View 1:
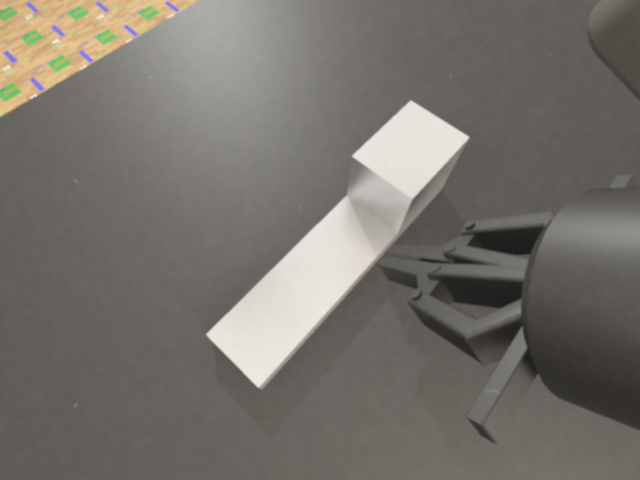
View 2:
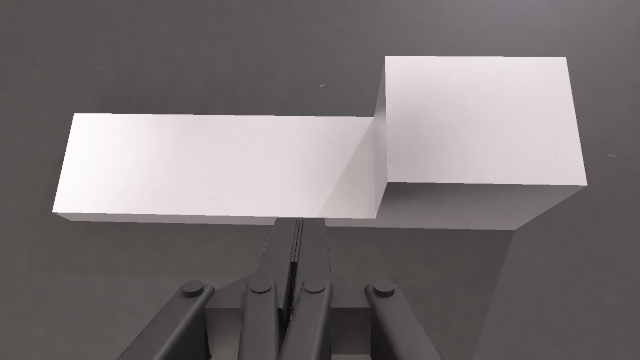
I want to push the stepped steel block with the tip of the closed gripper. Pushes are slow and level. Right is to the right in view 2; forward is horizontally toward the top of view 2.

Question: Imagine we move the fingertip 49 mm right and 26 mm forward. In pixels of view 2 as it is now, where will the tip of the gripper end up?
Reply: (454, 156)

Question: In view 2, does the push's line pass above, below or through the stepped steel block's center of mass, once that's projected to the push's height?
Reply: Below it

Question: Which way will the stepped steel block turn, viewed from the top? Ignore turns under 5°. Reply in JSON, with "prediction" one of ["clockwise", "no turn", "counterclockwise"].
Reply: {"prediction": "counterclockwise"}
